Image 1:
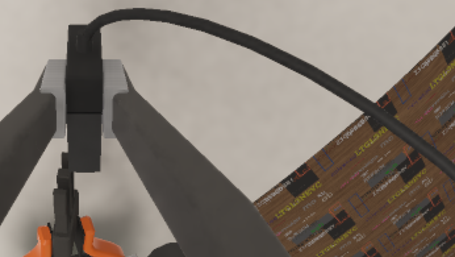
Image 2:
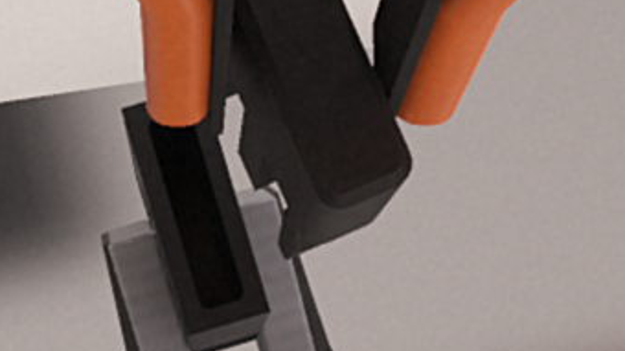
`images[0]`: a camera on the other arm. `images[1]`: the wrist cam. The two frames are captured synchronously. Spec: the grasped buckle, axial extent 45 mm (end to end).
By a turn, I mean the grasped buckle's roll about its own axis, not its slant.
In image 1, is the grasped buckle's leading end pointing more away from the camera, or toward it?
toward
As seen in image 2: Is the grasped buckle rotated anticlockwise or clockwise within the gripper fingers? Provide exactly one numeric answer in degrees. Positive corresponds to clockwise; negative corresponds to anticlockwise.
-24
